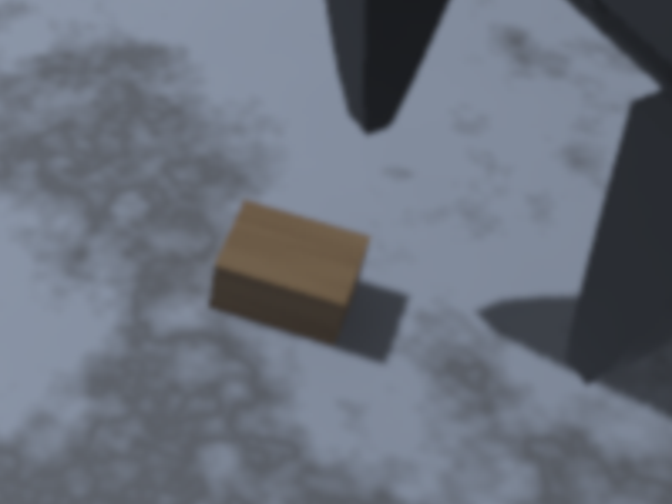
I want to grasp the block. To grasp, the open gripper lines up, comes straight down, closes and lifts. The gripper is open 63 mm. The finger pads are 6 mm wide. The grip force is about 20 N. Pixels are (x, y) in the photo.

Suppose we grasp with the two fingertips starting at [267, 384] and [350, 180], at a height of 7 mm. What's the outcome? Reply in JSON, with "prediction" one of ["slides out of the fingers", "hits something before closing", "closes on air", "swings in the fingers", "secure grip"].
{"prediction": "secure grip"}
